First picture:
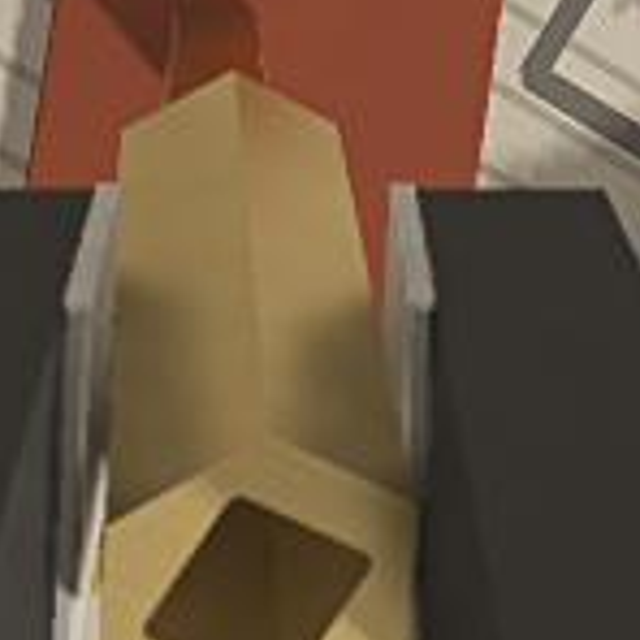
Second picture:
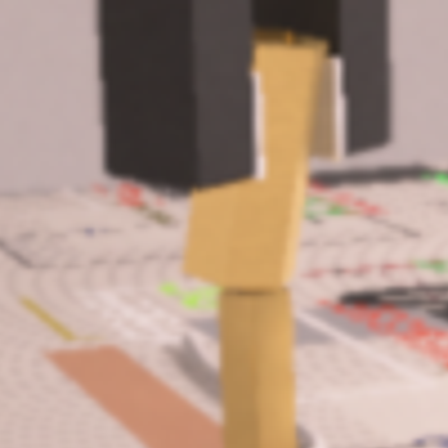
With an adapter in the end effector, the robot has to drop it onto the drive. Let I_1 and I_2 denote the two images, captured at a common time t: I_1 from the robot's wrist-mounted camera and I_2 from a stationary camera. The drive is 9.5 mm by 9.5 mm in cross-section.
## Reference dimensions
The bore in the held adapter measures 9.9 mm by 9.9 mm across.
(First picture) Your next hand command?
Swing the adapter's back end 11.2° towards the camera, pivoting on its leading end. Turn it 24.2° counterclockwise, as seen from its back end. Shift the adapter 1 mm left and 4 mm away from the camera. Then slide it straight on.
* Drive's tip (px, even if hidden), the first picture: (215, 229)
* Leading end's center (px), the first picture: (226, 183)
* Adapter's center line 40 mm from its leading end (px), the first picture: (255, 559)
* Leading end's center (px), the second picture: (237, 275)
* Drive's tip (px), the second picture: (254, 289)
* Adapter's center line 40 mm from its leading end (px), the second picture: (268, 53)
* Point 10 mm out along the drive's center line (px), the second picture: (252, 233)
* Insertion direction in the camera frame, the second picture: [0.01, 0.99, 0.13]
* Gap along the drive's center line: 2 mm
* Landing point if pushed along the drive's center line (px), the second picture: (238, 287)
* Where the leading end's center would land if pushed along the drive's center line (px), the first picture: (226, 175)
